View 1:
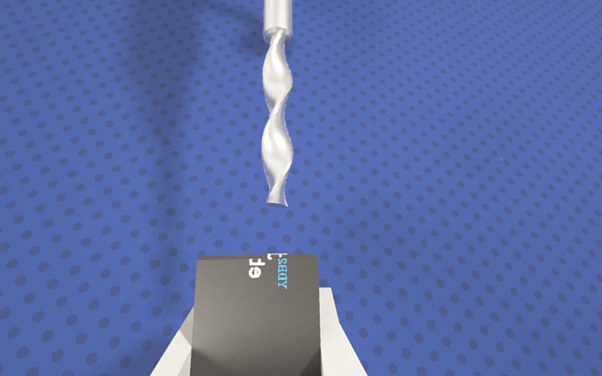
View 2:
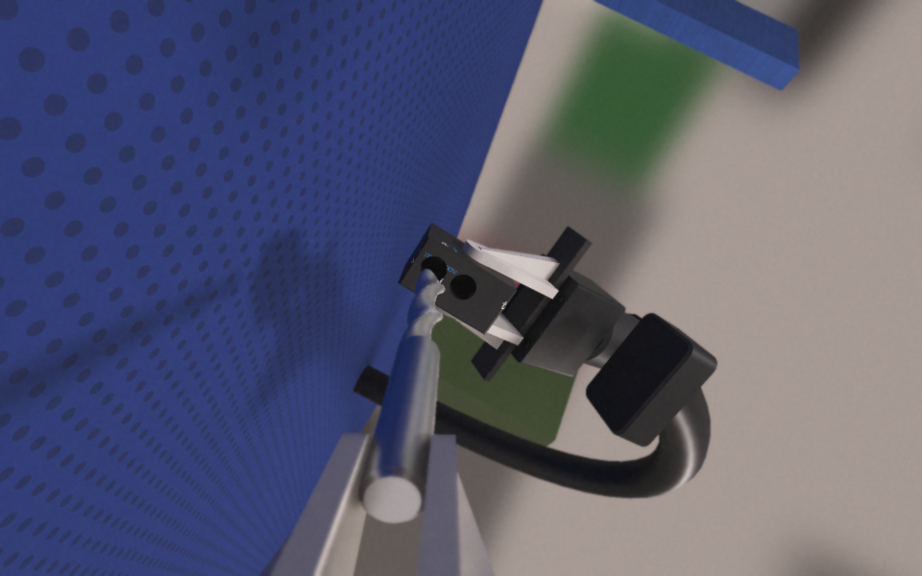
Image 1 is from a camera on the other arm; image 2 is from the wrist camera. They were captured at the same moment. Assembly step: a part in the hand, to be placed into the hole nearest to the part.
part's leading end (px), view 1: x=277, y=205
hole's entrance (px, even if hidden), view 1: x=276, y=257
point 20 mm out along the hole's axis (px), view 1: x=277, y=204
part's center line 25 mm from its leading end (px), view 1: x=277, y=144
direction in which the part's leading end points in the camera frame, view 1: [0.01, 0.97, -0.24]
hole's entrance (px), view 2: x=433, y=269
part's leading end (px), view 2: x=431, y=281
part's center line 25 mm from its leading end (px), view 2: x=428, y=299
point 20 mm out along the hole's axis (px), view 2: x=431, y=281
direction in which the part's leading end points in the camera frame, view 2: [-0.01, -0.31, 0.95]
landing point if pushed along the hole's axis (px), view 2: x=433, y=269
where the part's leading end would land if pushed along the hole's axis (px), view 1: x=276, y=257
